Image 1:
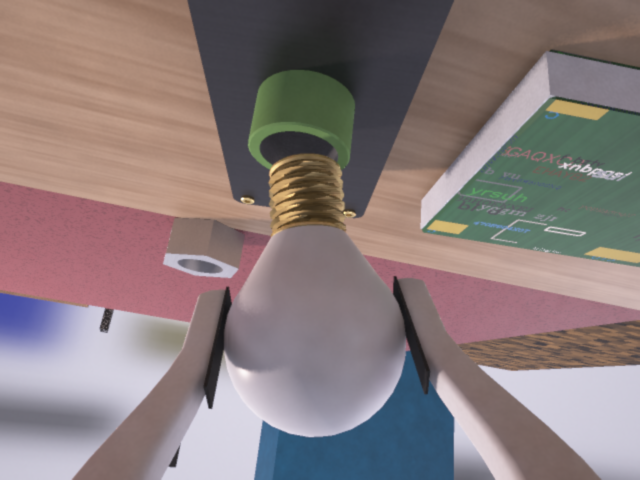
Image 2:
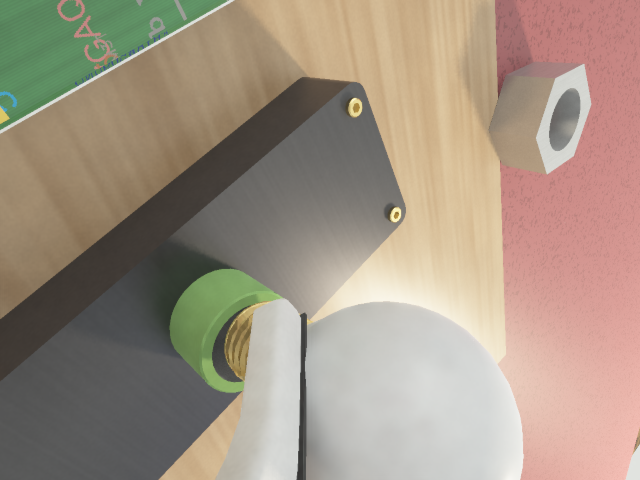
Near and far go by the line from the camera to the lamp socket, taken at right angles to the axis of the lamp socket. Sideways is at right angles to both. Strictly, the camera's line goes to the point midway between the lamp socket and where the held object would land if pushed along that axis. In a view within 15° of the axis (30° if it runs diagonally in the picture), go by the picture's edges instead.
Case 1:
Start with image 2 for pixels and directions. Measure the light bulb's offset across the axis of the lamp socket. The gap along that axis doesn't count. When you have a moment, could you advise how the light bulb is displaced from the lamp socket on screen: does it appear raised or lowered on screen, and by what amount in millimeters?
Raised, 1.9 mm

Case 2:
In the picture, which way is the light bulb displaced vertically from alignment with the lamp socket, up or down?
Up

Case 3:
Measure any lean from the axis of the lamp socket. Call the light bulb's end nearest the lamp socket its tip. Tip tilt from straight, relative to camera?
10° away from the camera.

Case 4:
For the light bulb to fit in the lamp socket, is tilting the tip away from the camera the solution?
No

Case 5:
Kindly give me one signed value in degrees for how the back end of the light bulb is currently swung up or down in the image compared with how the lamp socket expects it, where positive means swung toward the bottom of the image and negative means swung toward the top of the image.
-2°

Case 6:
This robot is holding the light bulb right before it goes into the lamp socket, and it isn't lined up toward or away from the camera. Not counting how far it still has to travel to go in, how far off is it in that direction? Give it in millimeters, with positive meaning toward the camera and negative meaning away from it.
+1.6 mm

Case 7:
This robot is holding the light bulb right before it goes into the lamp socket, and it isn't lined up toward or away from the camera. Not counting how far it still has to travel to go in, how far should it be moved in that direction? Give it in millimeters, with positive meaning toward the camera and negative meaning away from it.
-1.6 mm
